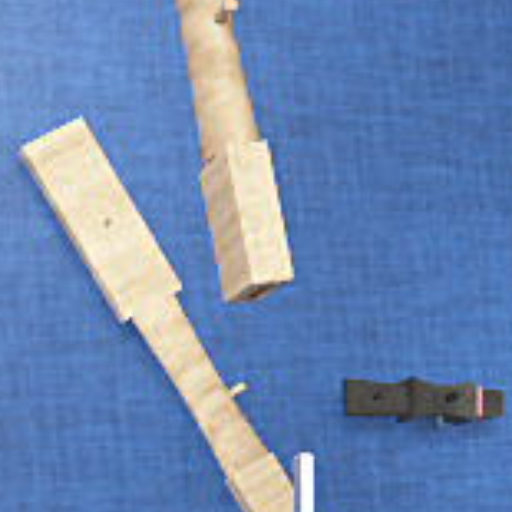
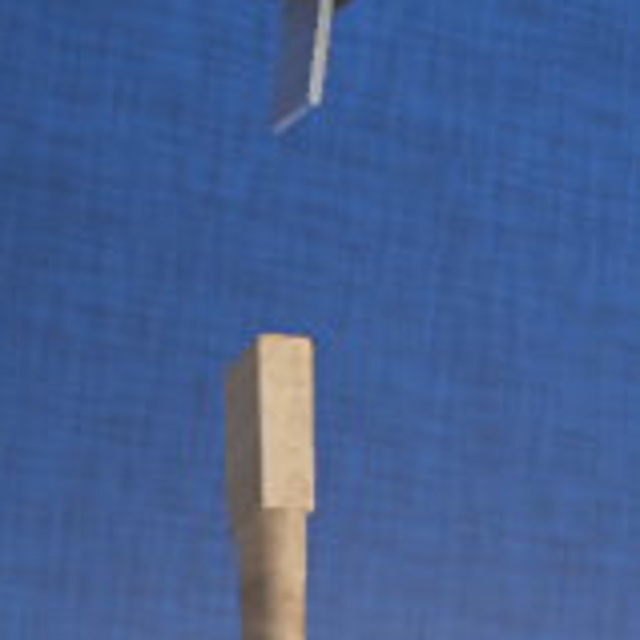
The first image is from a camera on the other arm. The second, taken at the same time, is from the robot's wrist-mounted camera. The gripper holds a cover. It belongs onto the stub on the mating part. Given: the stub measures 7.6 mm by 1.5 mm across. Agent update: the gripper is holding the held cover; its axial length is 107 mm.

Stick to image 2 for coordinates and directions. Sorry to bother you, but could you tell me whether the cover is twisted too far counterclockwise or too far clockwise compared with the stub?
Counterclockwise
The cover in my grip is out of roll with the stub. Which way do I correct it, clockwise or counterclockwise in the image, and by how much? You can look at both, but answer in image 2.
Clockwise, by 14°.
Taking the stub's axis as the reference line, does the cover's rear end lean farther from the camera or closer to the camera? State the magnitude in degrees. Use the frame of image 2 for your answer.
5 degrees farther
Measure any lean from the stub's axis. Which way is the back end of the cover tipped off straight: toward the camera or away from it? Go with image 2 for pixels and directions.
The back end is tipped away from the camera.
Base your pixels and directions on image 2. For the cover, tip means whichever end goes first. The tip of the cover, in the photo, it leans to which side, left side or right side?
left
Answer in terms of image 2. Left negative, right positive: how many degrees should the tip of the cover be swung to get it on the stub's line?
8°
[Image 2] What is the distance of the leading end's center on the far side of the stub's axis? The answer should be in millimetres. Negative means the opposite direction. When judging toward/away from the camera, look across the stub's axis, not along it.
7.8
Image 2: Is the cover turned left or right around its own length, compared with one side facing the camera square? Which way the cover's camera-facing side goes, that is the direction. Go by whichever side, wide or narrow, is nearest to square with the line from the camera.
Right
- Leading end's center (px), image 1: (258, 292)
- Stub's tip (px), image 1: (302, 454)
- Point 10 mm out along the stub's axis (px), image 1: (299, 378)
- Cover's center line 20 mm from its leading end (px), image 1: (230, 147)
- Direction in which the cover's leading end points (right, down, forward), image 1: [0.20, 0.98, 0.03]
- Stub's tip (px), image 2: (293, 117)
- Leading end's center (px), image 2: (266, 354)
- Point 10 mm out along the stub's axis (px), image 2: (281, 206)
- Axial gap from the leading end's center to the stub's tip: 22.8 mm
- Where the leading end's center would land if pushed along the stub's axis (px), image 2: (290, 158)
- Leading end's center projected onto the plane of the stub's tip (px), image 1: (264, 458)
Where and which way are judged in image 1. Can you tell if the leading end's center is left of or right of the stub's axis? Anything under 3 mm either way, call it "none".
Left
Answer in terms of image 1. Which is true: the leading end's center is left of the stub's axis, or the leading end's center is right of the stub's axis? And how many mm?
5.1 mm left
